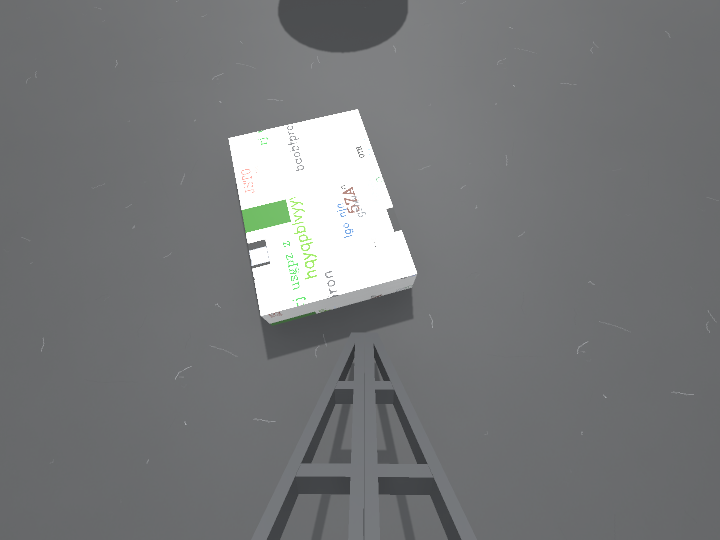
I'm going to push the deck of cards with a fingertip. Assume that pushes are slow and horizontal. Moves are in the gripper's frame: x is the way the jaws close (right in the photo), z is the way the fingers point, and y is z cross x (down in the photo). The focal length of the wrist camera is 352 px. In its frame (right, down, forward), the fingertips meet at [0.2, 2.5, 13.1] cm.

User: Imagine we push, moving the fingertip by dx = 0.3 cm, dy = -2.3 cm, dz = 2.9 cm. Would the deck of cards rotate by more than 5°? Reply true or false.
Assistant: true

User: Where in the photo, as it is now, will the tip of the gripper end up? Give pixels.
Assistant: [371, 247]

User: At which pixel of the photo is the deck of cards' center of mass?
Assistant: [317, 210]

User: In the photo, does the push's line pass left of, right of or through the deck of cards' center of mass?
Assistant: Right of it

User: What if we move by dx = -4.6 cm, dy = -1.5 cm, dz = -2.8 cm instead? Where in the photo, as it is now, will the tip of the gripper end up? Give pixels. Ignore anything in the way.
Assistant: [201, 363]

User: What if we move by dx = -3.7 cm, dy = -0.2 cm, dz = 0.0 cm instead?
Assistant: [263, 335]

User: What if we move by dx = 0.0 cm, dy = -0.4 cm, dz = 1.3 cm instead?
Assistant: [364, 309]

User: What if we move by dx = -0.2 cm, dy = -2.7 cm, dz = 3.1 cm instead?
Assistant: [358, 238]

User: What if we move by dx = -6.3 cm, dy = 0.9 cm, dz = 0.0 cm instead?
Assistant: [202, 356]

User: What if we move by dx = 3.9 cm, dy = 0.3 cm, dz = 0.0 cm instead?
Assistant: [468, 344]

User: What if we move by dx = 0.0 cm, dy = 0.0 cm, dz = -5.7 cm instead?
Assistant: [364, 505]
